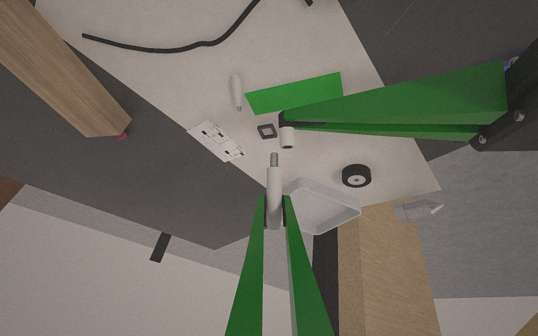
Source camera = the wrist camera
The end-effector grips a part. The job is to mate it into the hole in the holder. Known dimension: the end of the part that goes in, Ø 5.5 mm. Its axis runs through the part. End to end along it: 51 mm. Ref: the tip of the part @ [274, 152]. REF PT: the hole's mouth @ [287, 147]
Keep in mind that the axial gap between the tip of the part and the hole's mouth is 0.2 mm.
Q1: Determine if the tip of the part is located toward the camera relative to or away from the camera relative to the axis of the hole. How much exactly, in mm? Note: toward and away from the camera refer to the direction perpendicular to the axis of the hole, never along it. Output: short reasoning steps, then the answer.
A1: Tip at [274, 152], hole at [287, 147]
Gap along the axis ≈ 0.2 mm
Pushed straight in, it lands at [274, 152]
Its miss has a component of 4.9 px away from the camera
Scale that way ≈ 0.42 px/mm
Offset = 4.9 / 0.42 = 11.7 mm
Answer: 11.7 mm away

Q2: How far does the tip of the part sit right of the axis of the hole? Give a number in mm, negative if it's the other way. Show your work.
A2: Tip at [274, 152], hole at [287, 147]
Gap along the axis ≈ 0.2 mm
Pushed straight in, it lands at [274, 152]
Its miss has a component of 13.3 px left
Scale that way ≈ 1.51 px/mm
Offset = 13.3 / 1.51 = 8.8 mm
Answer: -8.8

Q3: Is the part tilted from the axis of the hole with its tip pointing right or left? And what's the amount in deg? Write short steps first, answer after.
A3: Tip at [274, 152]
50 mm back along its center line: [274, 227]
If it were straight, that would be at [277, 227]
The difference has a component of 2.9 px left
At about 1.56 px/mm, that's 2.9 / 1.56 = 1.9 mm
Its tail end leans asin(1.9 / 50) = 2° that way, so its tip points right
Answer: 2 degrees right

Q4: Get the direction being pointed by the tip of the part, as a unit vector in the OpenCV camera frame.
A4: [0.01, -0.97, 0.22]
